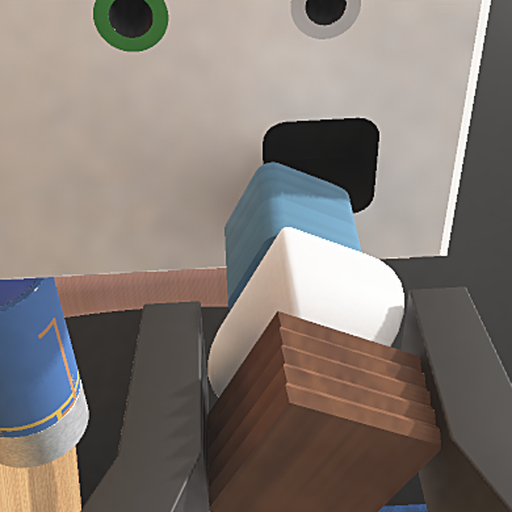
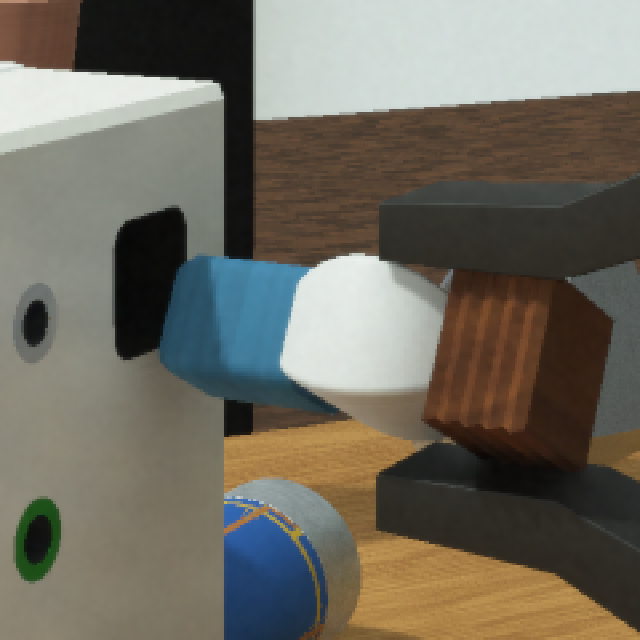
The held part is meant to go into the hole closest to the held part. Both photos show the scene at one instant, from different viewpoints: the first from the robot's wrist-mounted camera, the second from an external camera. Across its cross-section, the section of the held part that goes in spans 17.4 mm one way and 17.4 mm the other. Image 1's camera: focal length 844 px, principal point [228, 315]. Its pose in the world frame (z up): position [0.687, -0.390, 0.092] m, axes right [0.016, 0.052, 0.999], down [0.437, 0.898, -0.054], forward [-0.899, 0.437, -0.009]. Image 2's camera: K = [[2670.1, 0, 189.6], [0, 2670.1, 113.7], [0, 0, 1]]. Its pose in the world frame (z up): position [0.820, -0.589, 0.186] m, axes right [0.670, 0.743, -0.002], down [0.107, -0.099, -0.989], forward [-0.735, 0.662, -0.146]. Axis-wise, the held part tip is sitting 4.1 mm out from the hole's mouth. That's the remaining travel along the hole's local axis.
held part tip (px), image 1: [284, 206]
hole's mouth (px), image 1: [319, 169]
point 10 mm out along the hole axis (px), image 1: [326, 203]
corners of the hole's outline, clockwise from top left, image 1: [262, 123], [381, 116], [372, 212], [264, 218]
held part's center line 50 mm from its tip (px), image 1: [314, 432]
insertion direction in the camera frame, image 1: [-0.03, -0.69, 0.72]
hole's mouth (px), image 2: [151, 282]
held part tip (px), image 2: [192, 324]
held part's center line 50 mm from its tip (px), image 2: [519, 366]
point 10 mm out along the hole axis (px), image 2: [212, 290]
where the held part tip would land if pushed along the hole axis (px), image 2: [167, 321]
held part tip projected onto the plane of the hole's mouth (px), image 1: [283, 192]

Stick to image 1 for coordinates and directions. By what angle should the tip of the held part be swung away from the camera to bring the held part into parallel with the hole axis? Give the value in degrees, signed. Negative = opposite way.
0

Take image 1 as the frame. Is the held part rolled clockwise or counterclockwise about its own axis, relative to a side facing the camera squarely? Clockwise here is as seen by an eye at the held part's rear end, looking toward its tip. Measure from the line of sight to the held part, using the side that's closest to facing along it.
clockwise

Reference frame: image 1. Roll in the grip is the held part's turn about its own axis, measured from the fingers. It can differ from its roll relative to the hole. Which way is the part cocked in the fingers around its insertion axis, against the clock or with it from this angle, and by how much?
With the clock, 27°

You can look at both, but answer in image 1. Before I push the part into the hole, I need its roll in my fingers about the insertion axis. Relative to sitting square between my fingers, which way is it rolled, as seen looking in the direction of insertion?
Clockwise

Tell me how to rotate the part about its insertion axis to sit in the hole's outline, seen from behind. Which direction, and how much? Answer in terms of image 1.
Counterclockwise, 27 degrees

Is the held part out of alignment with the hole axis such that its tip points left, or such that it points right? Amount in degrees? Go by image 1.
0 deg

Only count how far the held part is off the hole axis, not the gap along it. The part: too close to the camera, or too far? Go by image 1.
Too far

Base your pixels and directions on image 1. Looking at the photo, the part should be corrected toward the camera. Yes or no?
Yes

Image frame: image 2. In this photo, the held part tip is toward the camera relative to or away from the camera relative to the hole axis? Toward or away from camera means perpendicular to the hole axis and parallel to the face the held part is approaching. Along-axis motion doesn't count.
away

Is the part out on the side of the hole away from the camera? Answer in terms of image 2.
Yes
